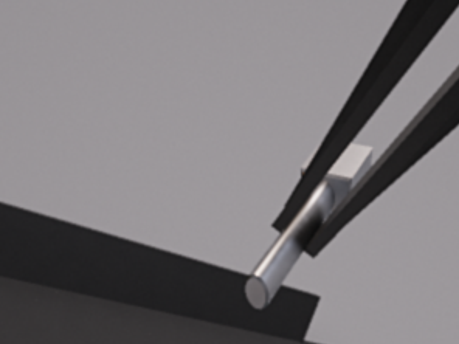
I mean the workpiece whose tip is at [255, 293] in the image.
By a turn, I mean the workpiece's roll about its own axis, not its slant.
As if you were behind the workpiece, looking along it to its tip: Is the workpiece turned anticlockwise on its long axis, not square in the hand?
no
